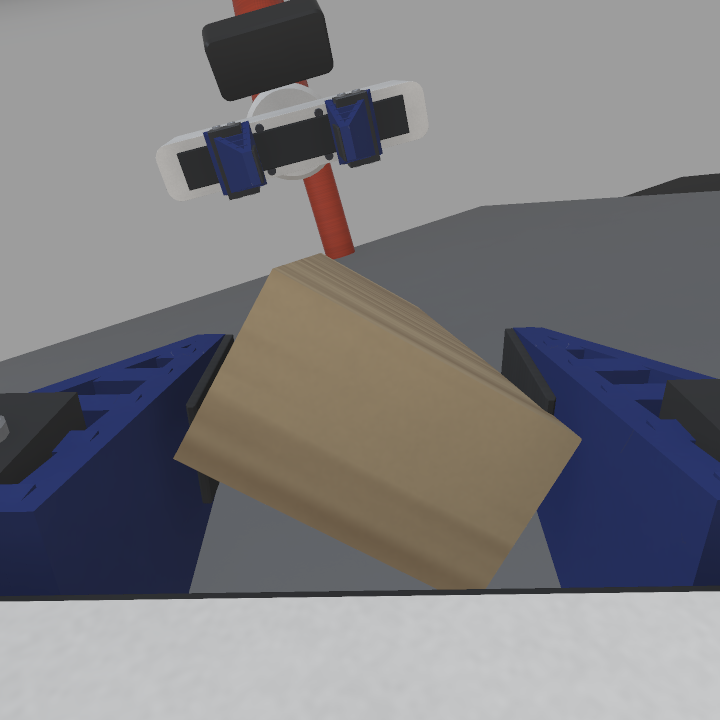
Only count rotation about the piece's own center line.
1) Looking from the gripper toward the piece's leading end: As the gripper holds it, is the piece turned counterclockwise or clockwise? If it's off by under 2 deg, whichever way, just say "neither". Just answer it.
clockwise
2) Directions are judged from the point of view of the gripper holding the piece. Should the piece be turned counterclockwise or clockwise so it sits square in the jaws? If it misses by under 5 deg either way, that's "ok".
counterclockwise
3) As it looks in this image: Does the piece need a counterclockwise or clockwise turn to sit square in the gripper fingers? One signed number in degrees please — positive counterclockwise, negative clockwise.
+30.4
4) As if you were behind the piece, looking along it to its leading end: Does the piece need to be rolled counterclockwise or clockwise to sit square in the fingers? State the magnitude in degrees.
counterclockwise, 30.4 deg
